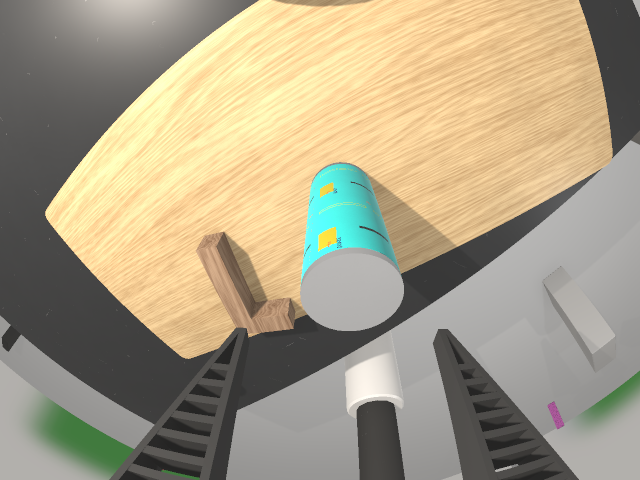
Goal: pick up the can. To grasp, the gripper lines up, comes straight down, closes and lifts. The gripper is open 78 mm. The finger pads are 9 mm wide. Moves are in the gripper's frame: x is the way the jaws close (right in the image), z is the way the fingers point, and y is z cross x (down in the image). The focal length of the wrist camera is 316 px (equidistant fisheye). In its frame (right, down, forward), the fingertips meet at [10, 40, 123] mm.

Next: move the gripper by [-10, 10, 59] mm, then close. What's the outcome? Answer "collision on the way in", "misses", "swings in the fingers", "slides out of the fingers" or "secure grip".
collision on the way in

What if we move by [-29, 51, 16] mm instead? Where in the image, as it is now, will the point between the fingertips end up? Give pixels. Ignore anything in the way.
[284, 373]

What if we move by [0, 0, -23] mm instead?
[346, 386]

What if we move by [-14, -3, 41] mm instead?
[313, 270]

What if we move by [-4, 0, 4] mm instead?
[332, 331]

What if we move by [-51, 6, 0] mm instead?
[223, 342]

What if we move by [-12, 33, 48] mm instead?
[316, 312]

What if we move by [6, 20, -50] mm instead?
[361, 472]

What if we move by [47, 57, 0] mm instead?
[421, 401]
